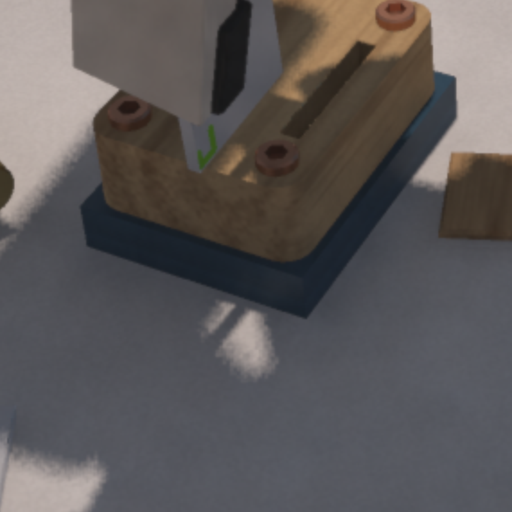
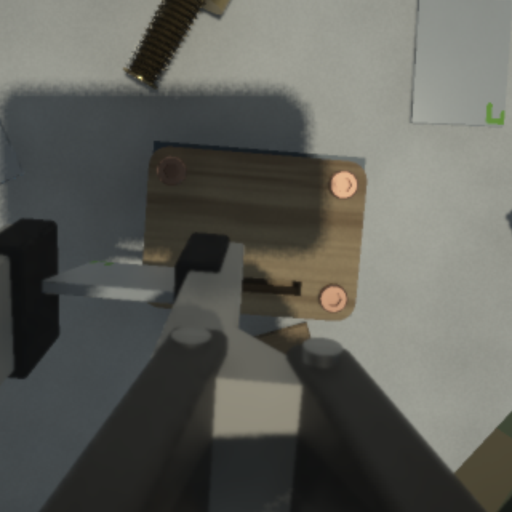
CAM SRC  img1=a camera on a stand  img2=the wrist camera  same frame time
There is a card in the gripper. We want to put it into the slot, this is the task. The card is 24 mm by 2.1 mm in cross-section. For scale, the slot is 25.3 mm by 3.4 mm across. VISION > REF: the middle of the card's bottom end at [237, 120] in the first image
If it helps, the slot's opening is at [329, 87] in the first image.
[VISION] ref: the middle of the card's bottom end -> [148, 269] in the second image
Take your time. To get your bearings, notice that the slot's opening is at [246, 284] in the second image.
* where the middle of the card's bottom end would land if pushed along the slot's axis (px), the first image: [242, 165]
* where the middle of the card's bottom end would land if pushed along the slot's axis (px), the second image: [154, 264]
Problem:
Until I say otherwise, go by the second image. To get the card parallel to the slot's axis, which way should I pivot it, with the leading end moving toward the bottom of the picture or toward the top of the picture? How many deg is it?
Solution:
up, 1°
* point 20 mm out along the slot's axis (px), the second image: [245, 301]
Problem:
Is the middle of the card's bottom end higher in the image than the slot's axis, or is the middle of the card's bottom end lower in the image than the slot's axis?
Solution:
higher
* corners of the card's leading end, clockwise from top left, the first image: [271, 70], [283, 73], [200, 174], [188, 170]
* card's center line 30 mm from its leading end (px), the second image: [113, 291]
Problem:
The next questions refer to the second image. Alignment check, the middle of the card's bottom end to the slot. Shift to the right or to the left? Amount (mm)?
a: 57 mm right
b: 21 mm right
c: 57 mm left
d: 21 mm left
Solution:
b
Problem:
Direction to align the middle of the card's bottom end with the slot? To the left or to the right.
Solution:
right
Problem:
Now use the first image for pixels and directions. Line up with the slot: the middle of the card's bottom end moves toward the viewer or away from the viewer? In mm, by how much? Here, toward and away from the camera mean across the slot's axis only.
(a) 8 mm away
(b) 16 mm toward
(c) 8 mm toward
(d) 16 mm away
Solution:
d
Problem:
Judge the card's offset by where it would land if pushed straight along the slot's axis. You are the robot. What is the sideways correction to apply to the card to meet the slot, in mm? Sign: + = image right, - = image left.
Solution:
+14 mm
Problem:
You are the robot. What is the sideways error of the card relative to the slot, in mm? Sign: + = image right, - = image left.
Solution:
-14 mm
